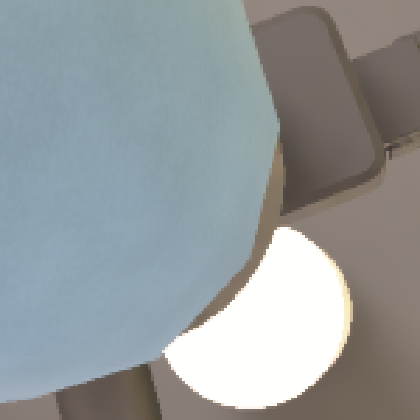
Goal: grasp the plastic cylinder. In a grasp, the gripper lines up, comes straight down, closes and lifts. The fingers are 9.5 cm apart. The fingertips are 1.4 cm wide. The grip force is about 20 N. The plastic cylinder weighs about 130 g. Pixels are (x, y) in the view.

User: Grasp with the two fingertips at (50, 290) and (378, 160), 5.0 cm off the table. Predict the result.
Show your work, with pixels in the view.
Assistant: Way in: clear.
The fingers overlap it by 3.3 cm from their tips.
They meet a corner or a slope.
That's too steep for friction to hold.
Answer: It slips out as the fingers close.
